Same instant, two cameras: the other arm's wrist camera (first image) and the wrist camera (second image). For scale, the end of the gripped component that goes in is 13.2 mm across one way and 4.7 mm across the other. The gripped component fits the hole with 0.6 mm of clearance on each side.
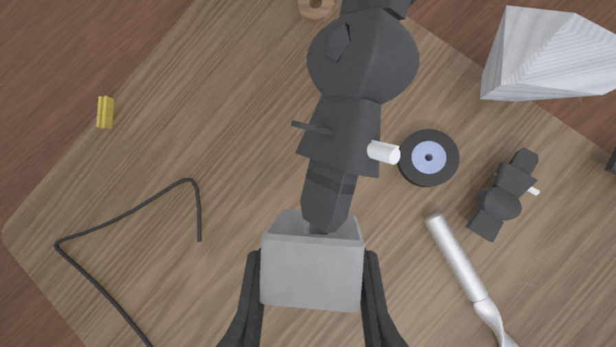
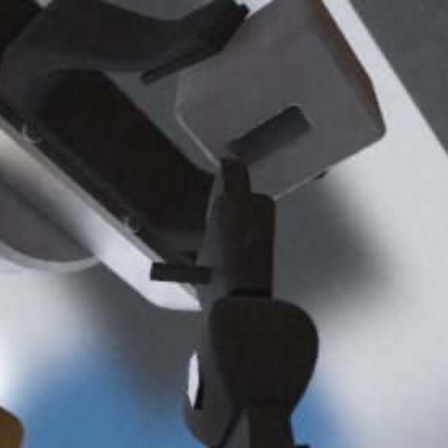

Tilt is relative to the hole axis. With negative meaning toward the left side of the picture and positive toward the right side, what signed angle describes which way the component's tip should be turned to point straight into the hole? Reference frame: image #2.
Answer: +5.0°

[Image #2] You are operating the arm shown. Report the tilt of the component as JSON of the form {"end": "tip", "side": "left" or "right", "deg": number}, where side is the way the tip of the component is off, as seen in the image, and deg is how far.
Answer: {"end": "tip", "side": "left", "deg": 5.0}

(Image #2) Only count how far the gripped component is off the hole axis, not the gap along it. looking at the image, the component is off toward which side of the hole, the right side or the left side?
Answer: the left side

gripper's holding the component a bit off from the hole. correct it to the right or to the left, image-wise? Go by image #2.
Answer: to the right

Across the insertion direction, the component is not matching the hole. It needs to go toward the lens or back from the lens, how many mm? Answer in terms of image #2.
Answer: Toward the lens, 6.0 mm.

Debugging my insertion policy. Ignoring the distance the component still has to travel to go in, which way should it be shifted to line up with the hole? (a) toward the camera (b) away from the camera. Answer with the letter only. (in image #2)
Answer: a

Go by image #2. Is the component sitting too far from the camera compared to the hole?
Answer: Yes

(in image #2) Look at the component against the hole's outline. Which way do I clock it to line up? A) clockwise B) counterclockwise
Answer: A

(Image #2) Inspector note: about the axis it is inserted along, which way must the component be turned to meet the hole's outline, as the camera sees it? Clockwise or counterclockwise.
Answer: clockwise

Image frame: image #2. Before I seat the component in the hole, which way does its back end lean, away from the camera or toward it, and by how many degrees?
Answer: Away from the camera, by 9.3 degrees.
